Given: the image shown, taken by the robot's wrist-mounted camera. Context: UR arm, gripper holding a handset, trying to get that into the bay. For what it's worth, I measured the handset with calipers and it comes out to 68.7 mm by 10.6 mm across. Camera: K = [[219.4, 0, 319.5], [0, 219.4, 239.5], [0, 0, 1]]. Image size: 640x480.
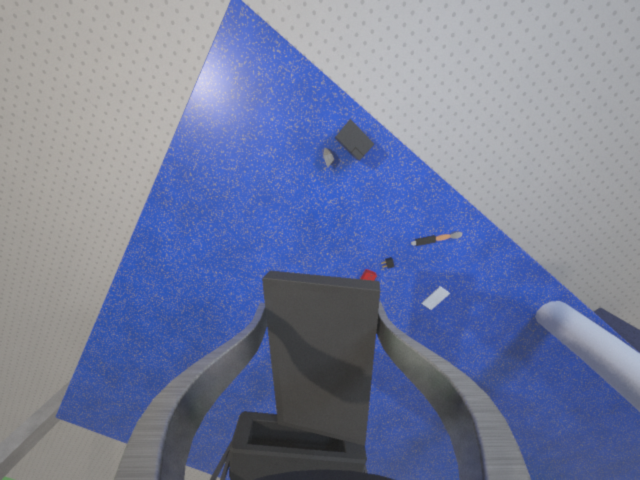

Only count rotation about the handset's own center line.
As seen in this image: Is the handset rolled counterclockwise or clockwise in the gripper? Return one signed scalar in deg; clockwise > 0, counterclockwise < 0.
12
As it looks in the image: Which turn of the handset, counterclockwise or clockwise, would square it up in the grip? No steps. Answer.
counterclockwise
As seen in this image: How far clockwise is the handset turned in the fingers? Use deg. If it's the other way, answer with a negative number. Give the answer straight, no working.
12
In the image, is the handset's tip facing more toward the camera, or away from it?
away
